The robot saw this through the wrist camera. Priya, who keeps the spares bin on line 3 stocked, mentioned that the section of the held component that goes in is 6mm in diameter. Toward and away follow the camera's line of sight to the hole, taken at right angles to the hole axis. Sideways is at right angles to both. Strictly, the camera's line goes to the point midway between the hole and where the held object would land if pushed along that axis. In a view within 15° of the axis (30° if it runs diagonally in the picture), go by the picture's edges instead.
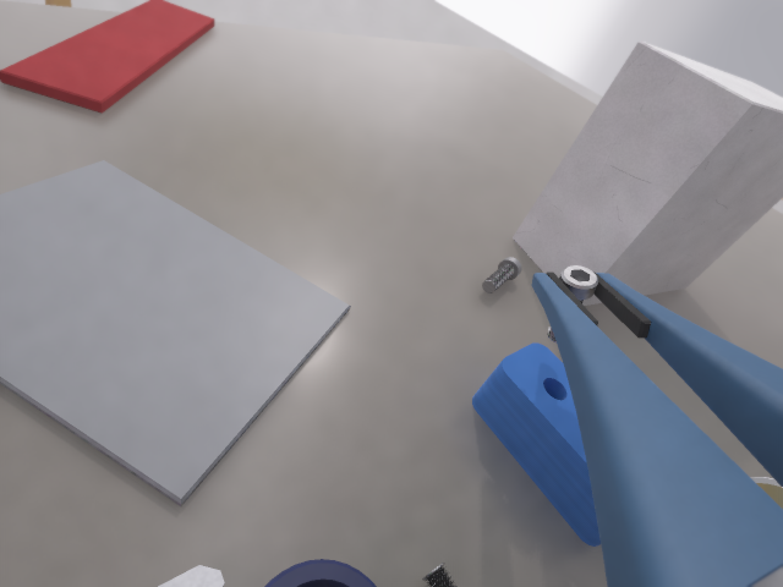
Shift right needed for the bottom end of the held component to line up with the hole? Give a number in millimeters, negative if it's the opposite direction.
9.3
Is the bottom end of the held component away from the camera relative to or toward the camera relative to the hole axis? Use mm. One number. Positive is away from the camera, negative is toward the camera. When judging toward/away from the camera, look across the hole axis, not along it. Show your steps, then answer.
Lower end at (557, 336), hole at (555, 388)
Gap along the axis ≈ 7.9 mm
Pushed straight in, it lands at (542, 352)
Its miss has a component of 19.1 px away from the camera
Scale that way ≈ 2.07 px/mm
Offset = 19.1 / 2.07 = 9.2 mm
Answer: 9.2
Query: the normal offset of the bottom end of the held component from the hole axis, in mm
13.1 mm
